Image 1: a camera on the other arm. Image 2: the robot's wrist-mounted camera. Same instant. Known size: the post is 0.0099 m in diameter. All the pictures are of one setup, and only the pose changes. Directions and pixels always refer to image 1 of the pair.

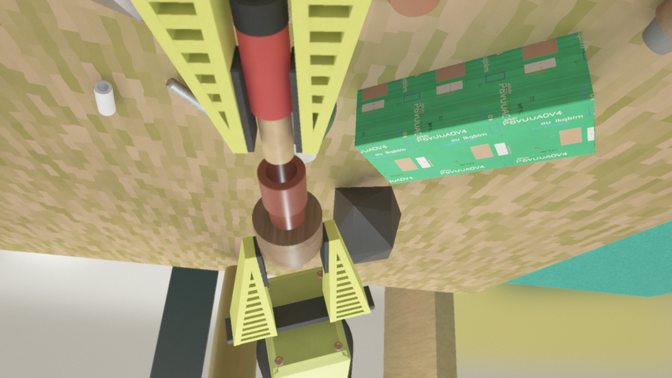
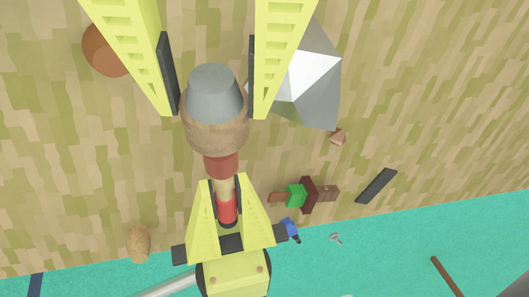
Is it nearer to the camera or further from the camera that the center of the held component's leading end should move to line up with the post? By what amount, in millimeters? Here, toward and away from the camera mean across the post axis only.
0.0 mm

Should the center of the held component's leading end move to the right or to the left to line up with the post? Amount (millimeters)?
0.0 mm

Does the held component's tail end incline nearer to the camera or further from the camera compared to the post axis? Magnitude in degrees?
0°

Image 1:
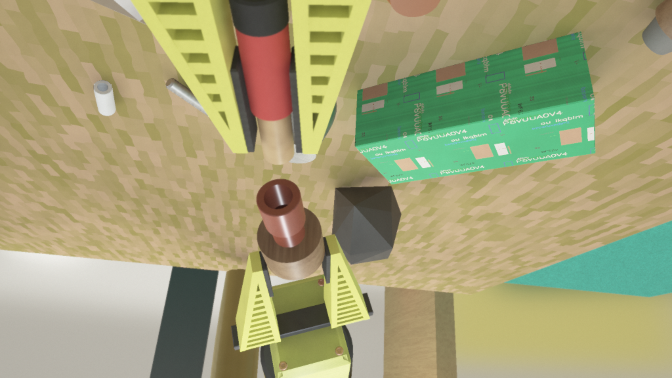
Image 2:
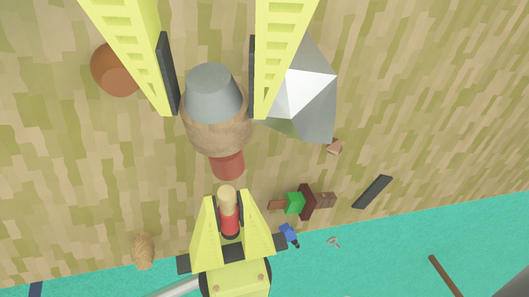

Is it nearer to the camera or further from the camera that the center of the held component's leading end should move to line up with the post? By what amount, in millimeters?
Nearer, 0.7 mm

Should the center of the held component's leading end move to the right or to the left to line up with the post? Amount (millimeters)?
Right, 2.4 mm

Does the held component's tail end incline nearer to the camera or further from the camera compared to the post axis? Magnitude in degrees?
Further, 1°

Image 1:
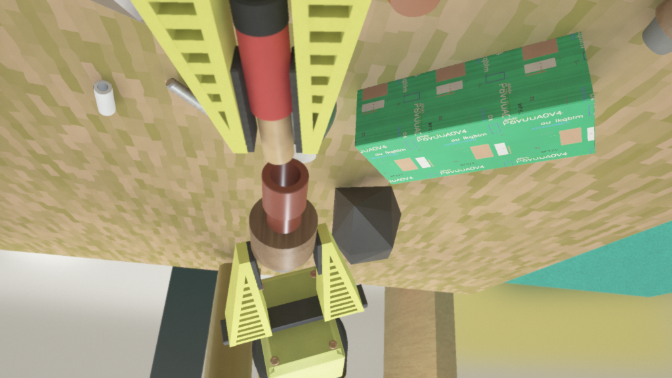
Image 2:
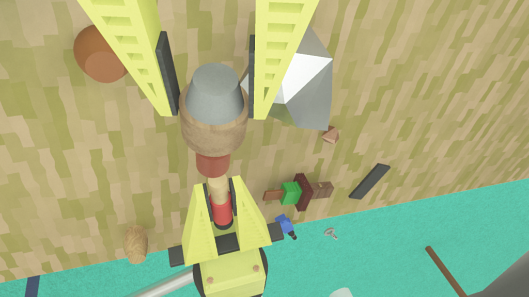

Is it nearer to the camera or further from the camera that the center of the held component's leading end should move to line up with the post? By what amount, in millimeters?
Nearer, 1.4 mm

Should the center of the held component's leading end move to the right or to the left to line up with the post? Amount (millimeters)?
Left, 1.2 mm

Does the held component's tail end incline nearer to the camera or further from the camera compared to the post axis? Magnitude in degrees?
Nearer, 1°

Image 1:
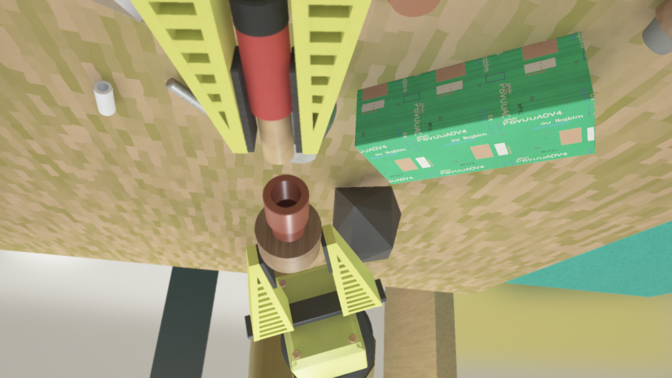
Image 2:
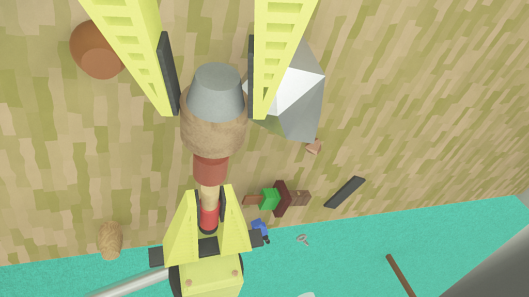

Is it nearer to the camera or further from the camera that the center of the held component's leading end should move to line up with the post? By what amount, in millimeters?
Further, 2.5 mm

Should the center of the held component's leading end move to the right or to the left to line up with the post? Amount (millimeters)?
Left, 0.5 mm

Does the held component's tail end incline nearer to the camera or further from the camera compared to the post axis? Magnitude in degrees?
Further, 7°

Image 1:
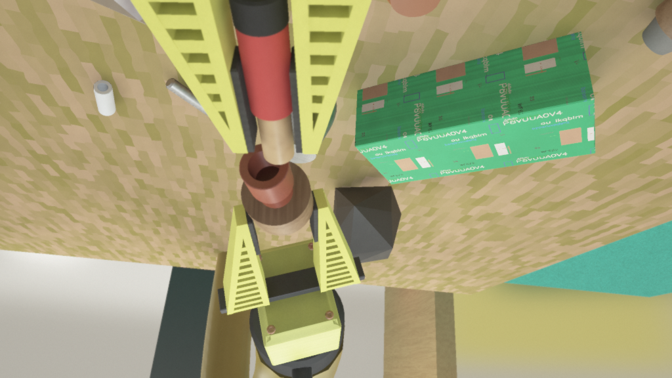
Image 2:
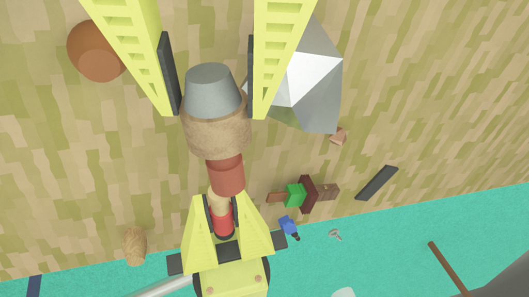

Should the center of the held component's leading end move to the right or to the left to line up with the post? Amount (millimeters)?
Right, 5.5 mm

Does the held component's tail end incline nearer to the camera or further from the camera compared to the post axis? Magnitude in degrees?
Further, 17°
